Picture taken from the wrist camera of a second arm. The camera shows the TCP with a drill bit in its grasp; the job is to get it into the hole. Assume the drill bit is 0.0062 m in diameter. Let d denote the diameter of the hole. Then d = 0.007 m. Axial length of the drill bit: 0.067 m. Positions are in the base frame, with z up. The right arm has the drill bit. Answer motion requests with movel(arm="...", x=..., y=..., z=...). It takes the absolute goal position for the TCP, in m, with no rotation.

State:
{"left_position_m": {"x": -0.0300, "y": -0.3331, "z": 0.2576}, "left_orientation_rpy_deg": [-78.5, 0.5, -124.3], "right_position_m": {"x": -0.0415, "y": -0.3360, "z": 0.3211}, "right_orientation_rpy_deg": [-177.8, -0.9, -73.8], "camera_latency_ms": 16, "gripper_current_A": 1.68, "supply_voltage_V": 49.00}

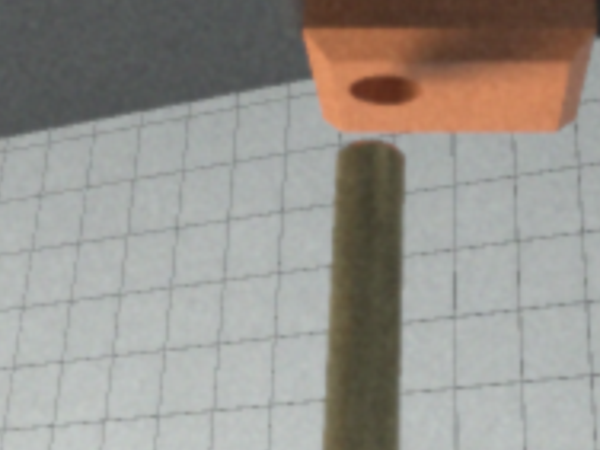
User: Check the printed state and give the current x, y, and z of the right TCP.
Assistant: {"x": -0.0415, "y": -0.3360, "z": 0.3211}
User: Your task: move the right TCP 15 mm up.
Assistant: movel(arm="right", x=-0.0415, y=-0.3360, z=0.3361)
